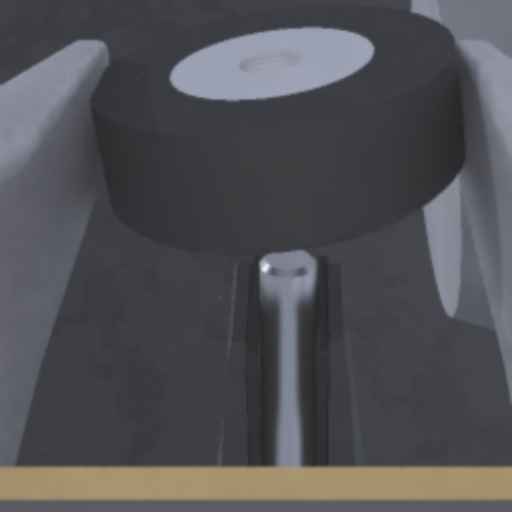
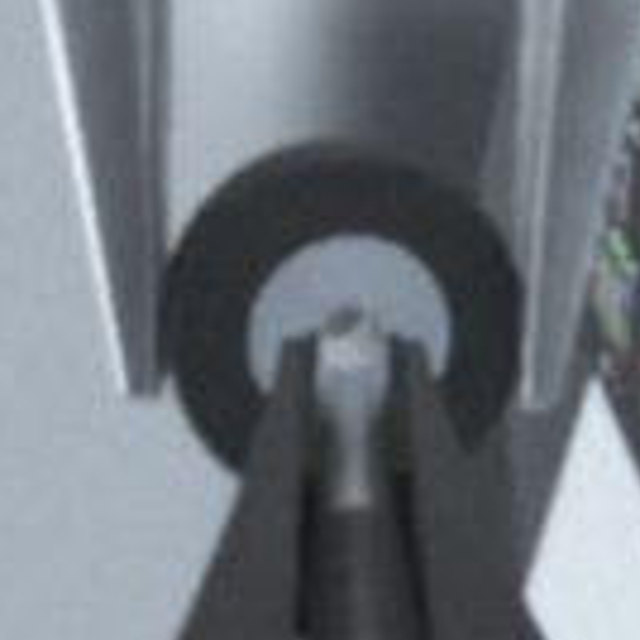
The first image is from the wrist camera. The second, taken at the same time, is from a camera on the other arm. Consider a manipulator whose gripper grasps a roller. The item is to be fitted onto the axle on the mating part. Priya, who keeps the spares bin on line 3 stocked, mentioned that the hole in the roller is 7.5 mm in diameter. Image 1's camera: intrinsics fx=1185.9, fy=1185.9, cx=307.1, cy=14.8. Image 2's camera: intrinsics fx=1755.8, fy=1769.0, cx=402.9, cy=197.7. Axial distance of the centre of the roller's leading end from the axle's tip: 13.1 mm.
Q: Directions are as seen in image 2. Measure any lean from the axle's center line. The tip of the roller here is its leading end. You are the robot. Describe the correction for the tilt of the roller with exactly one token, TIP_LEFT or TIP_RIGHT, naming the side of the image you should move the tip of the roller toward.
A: TIP_LEFT

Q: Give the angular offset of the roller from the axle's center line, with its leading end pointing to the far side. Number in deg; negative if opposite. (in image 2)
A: 1

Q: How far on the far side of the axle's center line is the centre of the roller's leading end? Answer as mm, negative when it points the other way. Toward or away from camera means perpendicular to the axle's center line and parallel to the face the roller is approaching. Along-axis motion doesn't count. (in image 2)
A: -3.0

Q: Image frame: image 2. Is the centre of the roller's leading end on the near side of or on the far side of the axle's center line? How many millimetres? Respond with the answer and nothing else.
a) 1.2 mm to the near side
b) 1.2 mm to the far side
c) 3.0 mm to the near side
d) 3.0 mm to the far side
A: c
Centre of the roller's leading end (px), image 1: [288, 170]
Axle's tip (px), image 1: [288, 258]
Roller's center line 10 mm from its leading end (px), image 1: [276, 90]
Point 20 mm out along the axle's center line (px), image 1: [287, 105]
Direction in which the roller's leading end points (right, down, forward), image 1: [0.13, 0.95, 0.29]
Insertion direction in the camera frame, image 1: [0.00, 0.96, 0.29]
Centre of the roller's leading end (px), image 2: [350, 338]
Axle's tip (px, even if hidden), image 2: [350, 397]
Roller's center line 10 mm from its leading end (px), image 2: [338, 316]
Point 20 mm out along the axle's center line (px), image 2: [347, 347]
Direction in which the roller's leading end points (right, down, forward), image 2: [0.18, 0.18, -0.97]
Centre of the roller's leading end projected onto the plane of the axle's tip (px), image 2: [352, 370]
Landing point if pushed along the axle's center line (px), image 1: [289, 270]

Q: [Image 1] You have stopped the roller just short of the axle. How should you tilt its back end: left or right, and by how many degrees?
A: Right, 8°

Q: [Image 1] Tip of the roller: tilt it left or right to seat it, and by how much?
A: Left by 8°
